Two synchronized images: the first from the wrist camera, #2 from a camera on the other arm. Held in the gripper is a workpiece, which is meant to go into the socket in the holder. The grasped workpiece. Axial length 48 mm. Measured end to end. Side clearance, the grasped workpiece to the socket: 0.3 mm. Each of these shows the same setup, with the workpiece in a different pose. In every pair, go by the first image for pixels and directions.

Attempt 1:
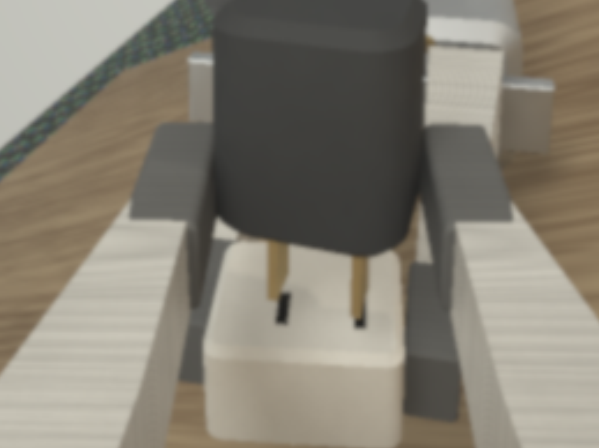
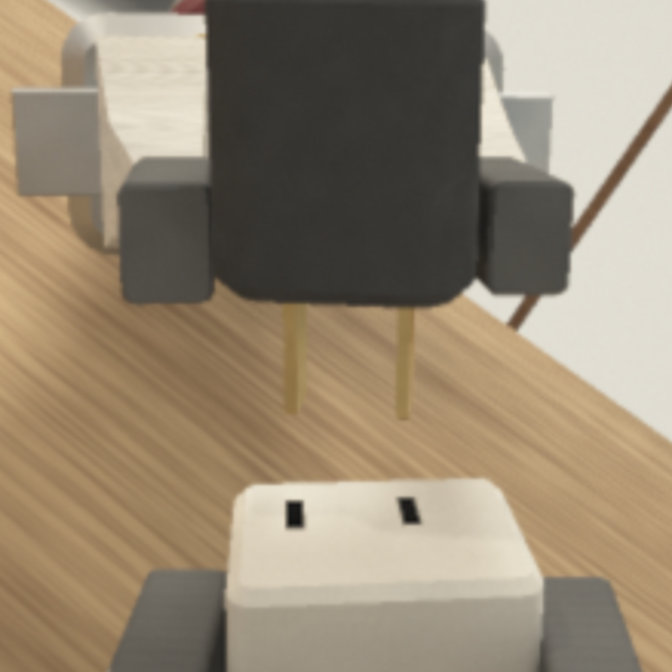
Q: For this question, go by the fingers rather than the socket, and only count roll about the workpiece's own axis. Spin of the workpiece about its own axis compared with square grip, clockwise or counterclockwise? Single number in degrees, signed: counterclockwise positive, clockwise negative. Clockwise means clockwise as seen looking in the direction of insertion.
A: -14
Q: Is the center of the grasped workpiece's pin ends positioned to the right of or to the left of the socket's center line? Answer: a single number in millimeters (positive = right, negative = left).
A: -1
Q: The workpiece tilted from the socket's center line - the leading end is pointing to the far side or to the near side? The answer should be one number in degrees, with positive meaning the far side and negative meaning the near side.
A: -3
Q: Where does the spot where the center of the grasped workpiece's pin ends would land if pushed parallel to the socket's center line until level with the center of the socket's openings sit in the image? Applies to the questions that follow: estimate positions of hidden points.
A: (318, 347)
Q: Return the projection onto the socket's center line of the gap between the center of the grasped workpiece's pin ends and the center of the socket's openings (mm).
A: 10 mm

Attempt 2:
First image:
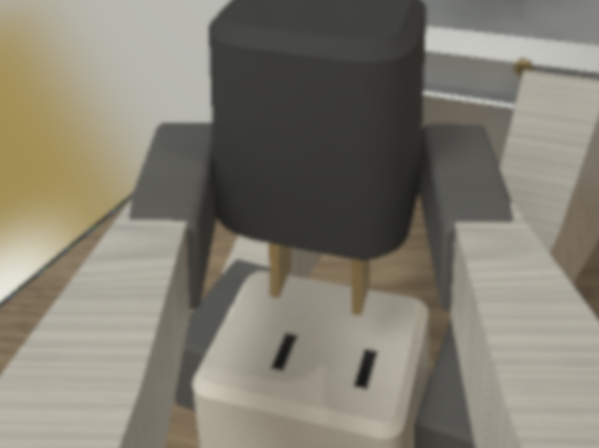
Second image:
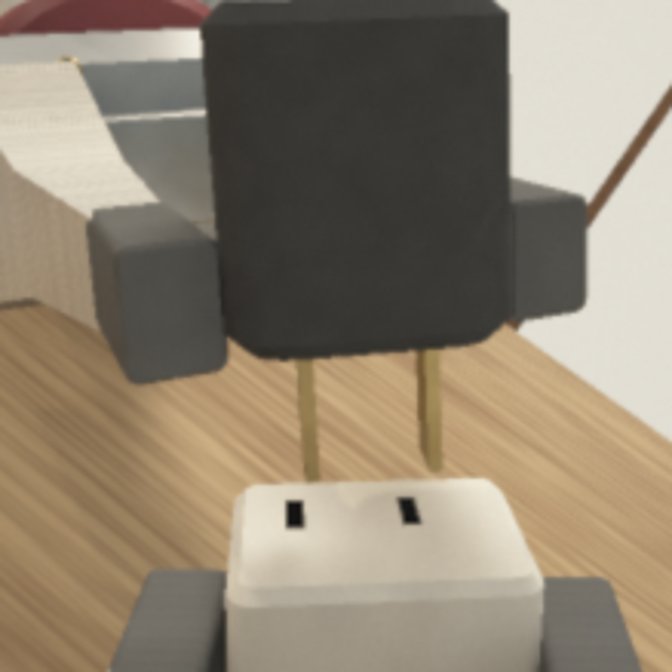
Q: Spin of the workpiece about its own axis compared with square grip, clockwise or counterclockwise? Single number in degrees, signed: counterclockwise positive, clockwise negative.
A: -15
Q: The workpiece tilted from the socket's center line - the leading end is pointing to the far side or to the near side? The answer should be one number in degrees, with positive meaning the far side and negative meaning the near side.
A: 1
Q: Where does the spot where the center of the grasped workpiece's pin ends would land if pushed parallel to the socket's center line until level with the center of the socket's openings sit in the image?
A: (322, 333)
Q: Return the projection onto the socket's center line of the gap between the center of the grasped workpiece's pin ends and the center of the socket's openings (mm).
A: 8 mm

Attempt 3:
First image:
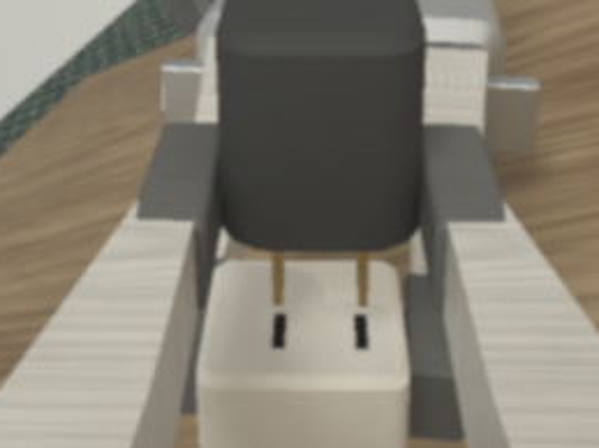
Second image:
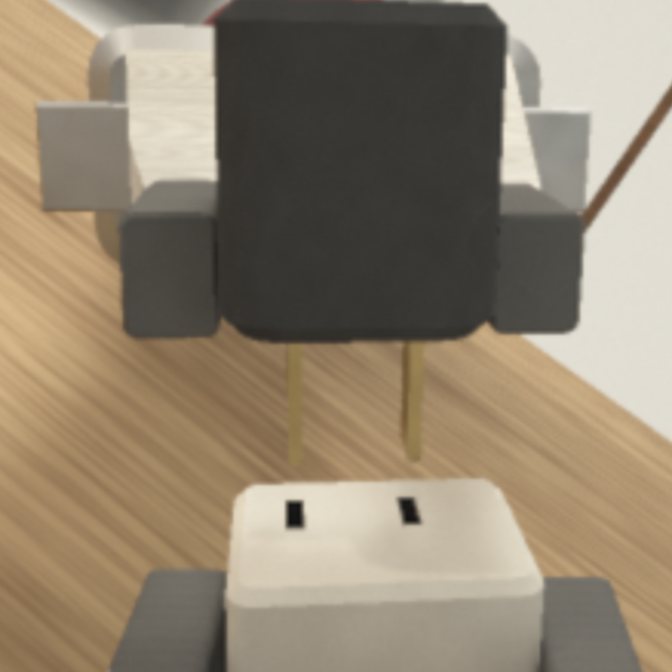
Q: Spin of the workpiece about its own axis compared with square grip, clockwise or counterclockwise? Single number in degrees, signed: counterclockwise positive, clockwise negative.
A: 0
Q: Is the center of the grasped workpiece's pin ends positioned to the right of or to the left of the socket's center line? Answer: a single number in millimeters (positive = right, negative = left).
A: 0
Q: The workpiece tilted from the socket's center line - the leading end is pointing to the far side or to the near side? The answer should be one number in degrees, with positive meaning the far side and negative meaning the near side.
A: 0
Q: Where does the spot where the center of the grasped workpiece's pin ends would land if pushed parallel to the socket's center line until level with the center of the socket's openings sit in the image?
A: (320, 331)
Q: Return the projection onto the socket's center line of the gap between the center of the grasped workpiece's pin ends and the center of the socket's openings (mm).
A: 7 mm

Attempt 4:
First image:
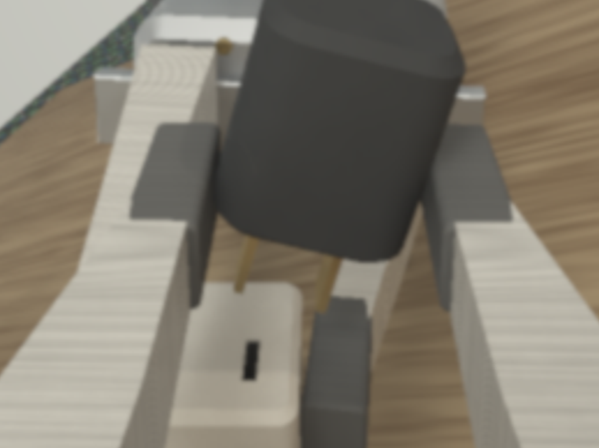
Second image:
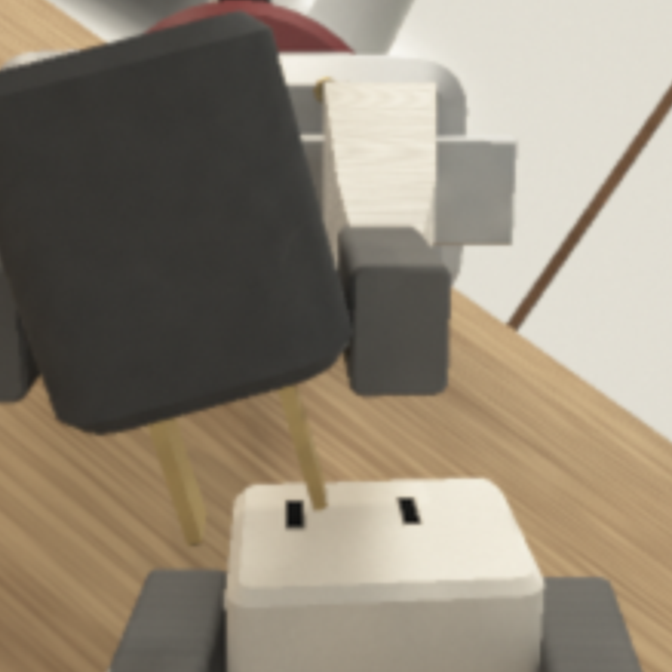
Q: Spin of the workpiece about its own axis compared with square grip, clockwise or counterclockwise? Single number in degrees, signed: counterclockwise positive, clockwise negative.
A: 0
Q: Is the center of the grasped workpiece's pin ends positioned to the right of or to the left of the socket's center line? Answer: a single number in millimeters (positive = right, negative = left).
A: 11
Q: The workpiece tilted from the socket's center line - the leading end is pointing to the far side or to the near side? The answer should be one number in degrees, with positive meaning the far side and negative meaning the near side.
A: 2
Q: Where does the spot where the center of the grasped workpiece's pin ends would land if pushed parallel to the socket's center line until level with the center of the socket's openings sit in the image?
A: (280, 313)
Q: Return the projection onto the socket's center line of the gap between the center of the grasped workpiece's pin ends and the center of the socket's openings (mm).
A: 4 mm

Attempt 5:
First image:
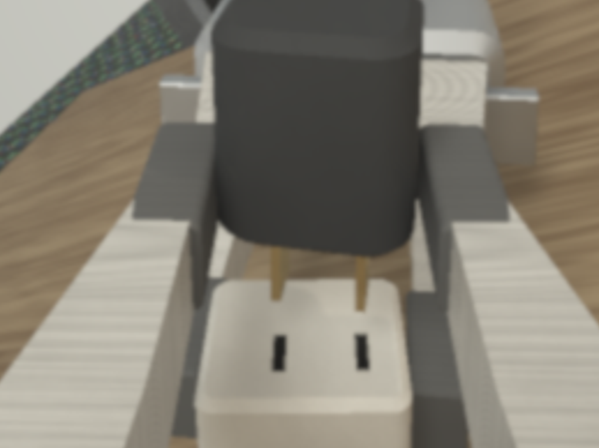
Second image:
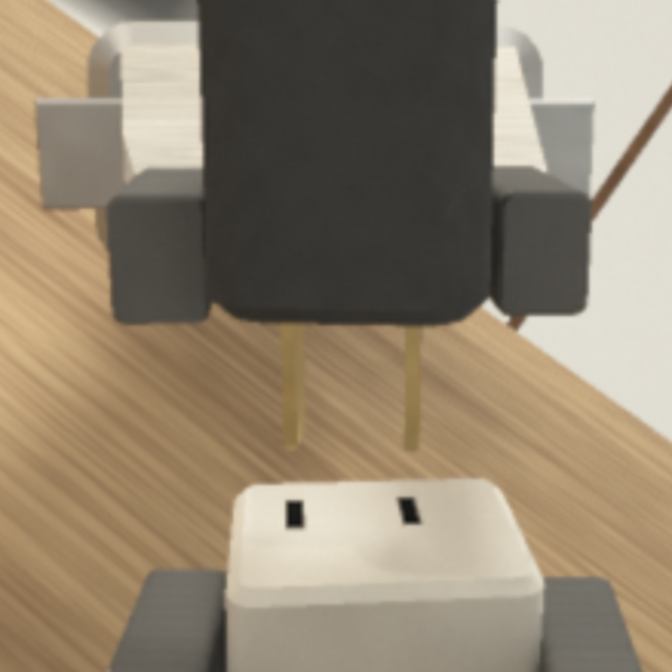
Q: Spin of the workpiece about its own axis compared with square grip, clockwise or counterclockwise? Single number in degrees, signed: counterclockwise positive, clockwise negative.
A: -9
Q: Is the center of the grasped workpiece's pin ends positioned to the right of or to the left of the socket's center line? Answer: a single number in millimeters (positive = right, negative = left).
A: 0
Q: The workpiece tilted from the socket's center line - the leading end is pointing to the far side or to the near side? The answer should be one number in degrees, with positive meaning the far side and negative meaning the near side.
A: 1
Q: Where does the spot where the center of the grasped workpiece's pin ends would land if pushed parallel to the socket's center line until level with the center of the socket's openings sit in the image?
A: (321, 343)
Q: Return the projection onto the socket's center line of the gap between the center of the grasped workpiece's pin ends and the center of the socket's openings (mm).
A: 9 mm
